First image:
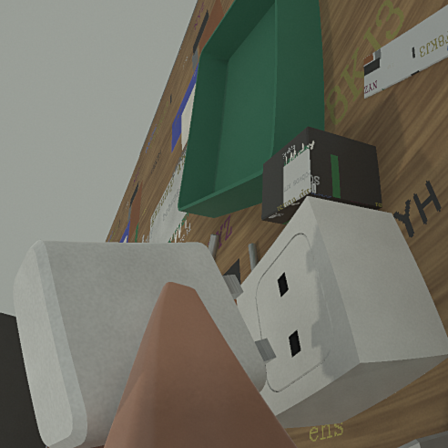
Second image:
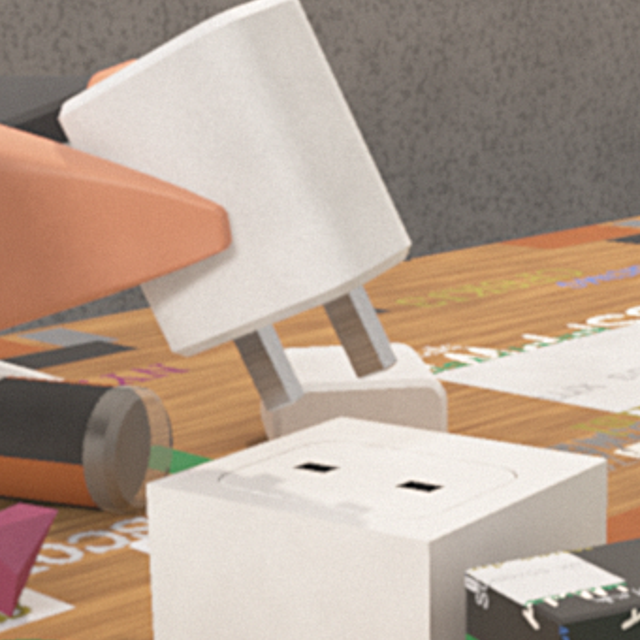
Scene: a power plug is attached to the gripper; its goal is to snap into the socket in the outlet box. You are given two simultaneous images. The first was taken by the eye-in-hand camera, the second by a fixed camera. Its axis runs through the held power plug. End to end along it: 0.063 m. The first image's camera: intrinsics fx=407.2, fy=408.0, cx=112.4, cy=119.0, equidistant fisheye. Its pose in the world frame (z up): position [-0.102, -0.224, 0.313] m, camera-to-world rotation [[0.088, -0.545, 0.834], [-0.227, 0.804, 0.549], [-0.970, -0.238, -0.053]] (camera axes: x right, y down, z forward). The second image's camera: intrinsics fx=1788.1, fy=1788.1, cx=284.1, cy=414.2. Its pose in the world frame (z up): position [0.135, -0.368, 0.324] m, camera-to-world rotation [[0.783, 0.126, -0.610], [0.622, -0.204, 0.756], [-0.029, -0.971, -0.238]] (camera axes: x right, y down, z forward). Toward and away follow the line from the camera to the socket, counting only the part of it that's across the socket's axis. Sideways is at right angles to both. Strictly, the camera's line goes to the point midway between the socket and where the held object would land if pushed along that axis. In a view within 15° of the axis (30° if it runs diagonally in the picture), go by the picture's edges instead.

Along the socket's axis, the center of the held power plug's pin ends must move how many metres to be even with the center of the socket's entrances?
0.0156 m
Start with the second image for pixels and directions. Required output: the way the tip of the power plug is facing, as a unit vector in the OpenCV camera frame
[0.43, 0.89, 0.13]
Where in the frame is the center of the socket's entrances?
(367, 476)
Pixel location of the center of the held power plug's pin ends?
(331, 388)
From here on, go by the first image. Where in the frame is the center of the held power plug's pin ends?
(252, 317)
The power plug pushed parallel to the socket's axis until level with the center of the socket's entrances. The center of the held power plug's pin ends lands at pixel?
(296, 321)
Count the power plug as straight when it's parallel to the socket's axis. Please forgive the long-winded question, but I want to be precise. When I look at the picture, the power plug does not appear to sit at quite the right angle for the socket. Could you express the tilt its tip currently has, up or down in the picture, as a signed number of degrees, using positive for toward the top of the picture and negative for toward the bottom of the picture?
+12°
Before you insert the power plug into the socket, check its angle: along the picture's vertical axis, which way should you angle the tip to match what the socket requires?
Down
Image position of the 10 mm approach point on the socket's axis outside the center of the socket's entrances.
(261, 310)
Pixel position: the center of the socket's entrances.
(288, 312)
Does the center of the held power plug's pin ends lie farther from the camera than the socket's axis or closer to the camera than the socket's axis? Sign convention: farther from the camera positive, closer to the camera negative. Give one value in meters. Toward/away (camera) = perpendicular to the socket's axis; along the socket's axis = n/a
-0.0052
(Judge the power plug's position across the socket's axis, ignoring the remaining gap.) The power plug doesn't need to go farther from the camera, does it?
Yes, it does.
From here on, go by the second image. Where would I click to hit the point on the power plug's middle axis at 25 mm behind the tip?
(268, 255)
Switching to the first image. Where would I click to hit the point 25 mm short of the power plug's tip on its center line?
(184, 331)
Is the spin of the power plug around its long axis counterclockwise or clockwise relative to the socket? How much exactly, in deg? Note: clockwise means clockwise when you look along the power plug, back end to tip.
0 degrees
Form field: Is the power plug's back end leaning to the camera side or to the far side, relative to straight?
The back end leans 21° to the camera side.
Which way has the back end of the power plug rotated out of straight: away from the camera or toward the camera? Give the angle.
Toward the camera, 21°
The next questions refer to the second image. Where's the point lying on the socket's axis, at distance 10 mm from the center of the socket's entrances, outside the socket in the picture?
(366, 420)
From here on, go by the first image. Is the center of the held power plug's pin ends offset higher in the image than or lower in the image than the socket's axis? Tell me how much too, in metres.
0.0024 m lower
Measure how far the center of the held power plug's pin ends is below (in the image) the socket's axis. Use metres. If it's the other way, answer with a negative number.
0.0024
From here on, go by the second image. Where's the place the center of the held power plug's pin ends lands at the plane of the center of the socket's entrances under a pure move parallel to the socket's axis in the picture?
(333, 476)
